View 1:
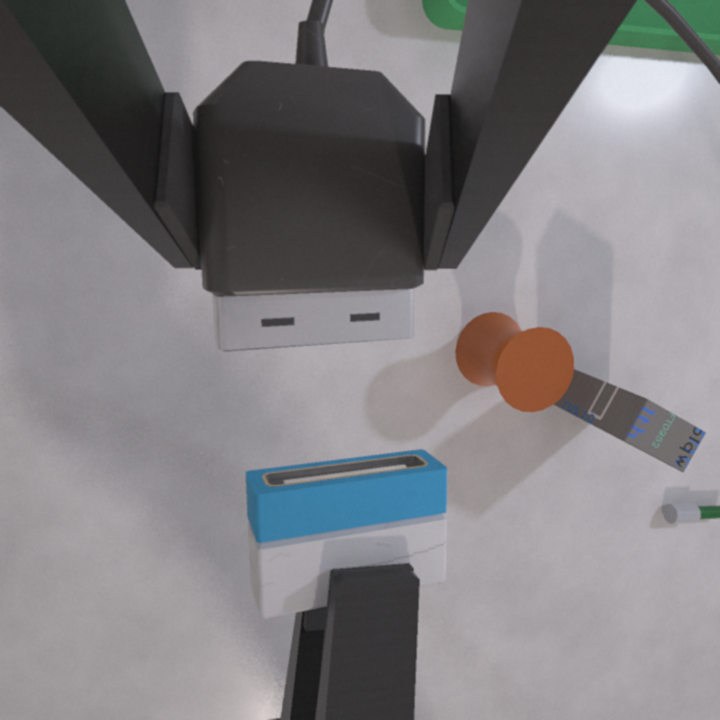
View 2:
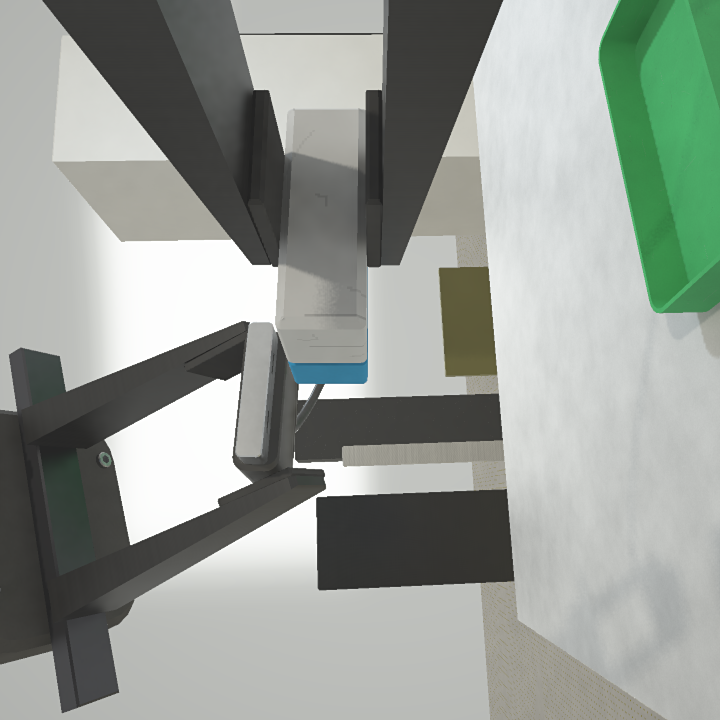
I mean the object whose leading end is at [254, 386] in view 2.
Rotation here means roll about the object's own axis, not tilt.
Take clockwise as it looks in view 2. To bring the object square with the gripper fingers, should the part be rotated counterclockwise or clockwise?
Counterclockwise
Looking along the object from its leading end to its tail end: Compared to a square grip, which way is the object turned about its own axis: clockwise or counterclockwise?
Clockwise
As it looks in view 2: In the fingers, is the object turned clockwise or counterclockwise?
Clockwise
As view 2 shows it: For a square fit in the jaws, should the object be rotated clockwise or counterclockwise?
Counterclockwise
